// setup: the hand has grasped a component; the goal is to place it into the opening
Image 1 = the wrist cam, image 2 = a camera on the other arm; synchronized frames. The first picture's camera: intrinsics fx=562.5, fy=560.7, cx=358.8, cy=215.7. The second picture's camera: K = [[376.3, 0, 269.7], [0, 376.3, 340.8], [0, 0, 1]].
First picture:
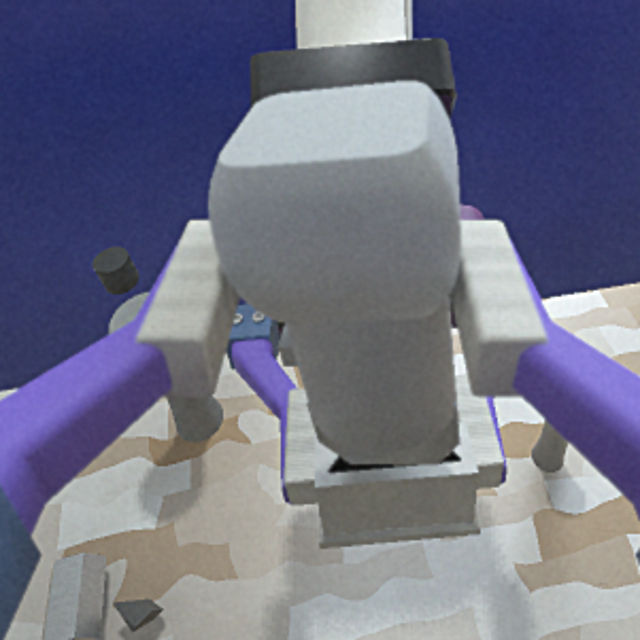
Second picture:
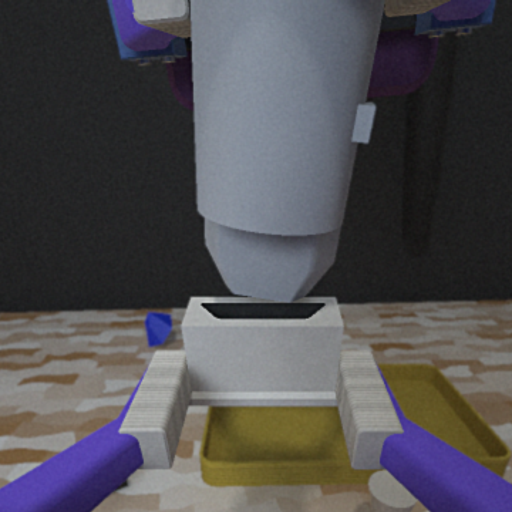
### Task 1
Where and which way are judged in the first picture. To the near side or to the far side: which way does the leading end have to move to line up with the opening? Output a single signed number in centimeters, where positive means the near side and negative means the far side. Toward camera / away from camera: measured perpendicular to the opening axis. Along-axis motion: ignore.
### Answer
-0.3

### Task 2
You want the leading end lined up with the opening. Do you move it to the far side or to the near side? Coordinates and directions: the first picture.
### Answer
Far side

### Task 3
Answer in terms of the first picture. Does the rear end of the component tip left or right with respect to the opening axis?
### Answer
Left

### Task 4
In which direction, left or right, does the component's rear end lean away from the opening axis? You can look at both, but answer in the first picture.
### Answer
Left

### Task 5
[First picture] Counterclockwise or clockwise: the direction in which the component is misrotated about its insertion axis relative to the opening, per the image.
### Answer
clockwise

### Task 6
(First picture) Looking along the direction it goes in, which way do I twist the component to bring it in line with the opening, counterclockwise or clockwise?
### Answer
Twist it 10° counterclockwise.

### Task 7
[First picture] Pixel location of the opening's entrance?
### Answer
[393, 453]

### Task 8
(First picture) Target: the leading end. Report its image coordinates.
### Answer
[393, 455]

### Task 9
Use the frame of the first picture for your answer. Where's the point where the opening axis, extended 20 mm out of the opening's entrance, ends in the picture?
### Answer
[390, 403]

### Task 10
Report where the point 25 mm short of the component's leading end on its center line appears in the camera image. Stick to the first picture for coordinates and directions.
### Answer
[381, 390]

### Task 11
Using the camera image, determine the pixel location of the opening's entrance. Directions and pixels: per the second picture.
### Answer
[262, 310]

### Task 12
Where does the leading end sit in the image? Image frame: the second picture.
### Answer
[263, 293]

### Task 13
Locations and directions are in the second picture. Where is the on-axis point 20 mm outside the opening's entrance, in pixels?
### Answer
[262, 239]

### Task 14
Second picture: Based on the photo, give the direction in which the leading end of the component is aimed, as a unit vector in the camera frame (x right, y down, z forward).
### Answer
[-0.08, 0.81, 0.59]

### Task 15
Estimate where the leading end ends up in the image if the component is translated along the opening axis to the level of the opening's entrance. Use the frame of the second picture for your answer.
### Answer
[263, 305]

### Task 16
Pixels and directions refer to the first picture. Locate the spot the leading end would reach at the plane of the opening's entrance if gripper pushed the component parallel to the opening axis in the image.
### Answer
[393, 463]

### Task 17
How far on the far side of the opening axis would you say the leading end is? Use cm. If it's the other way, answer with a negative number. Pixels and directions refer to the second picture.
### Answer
0.3

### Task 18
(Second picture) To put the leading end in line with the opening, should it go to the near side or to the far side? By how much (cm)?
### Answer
0.3 cm to the near side
